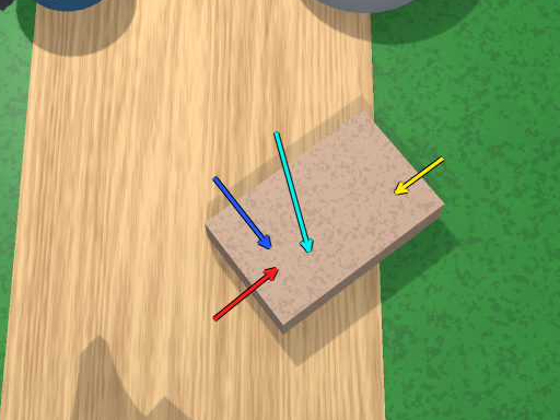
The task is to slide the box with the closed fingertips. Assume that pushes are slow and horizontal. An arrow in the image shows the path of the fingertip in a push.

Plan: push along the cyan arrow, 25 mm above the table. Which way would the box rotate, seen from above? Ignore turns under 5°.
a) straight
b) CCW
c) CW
b
